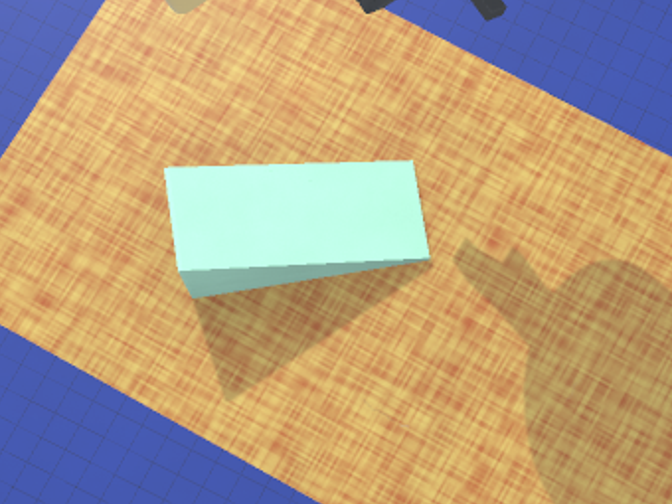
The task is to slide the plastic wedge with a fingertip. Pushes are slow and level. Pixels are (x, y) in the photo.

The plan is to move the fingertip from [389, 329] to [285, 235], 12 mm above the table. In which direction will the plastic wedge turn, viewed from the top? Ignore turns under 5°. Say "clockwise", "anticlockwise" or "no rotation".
anticlockwise
